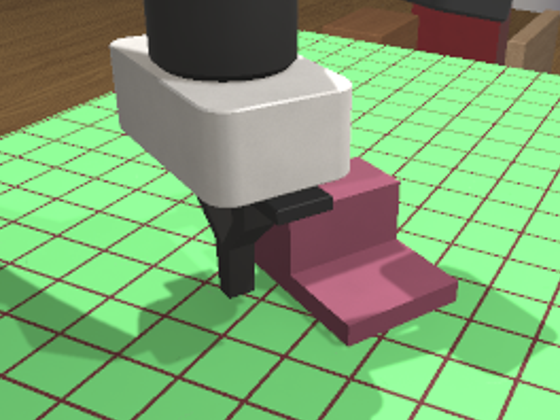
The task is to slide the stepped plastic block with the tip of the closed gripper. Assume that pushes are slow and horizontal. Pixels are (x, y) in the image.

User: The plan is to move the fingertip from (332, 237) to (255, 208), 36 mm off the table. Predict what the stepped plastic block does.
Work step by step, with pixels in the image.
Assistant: In the image, it goes mostly left.
The center of mass is at (338, 238). Projected to the push's height, it's at (339, 201).
The push's line passes below the center of mass.
Pushing left, below the center of mass, turns it clockwise.
Answer: It slides, and turns clockwise by about 30° (seen from above).
